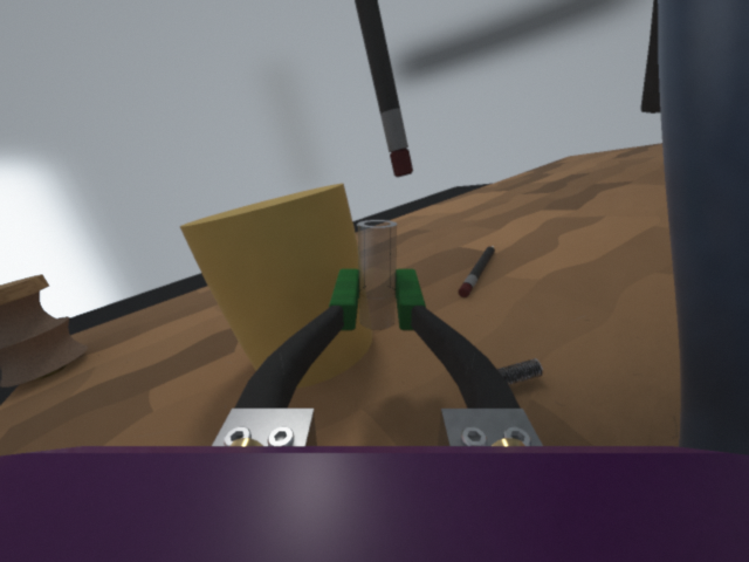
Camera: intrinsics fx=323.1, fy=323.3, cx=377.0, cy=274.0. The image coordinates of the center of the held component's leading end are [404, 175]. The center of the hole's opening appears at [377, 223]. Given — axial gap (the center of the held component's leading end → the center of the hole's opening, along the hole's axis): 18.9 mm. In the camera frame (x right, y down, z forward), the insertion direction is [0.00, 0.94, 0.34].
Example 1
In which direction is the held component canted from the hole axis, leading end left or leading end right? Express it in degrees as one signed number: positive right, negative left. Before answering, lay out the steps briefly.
Leading end at [404, 175]
50 mm back along its center line: [374, 39]
If it were straight, that would be at [408, 31]
The difference has a component of 33.6 px left
At about 2.73 px/mm, that's 33.6 / 2.73 = 12.3 mm
Its tail end leans asin(12.3 / 50) = 14° that way, so its leading end points right
So: +14
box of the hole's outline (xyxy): [363, 221, 390, 226]
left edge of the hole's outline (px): [363, 223]
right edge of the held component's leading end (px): [411, 173]
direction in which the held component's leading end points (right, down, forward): [0.25, 0.93, 0.29]
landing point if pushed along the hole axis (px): [403, 221]
